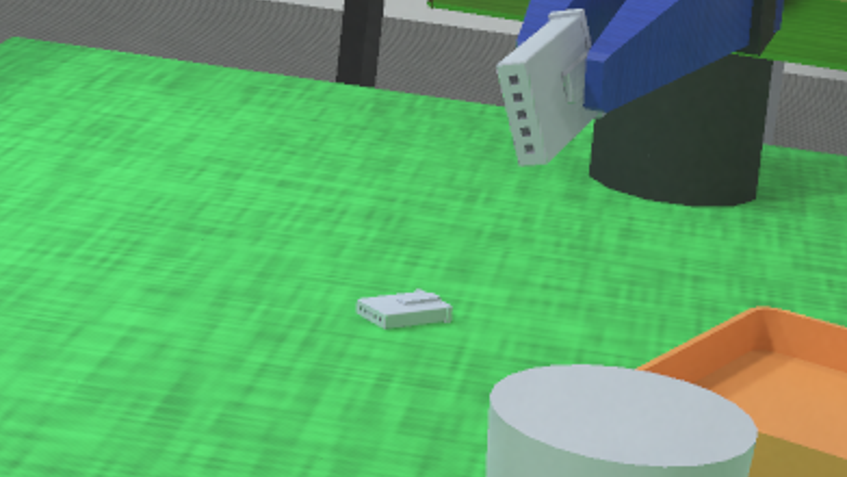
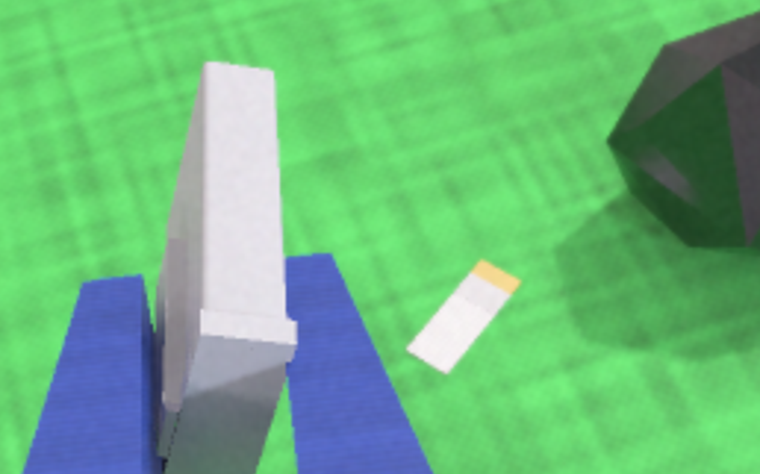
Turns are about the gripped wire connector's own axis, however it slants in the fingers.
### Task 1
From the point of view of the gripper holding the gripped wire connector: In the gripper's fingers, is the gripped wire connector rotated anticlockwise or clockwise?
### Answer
clockwise
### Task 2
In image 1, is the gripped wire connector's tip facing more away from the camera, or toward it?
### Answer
toward
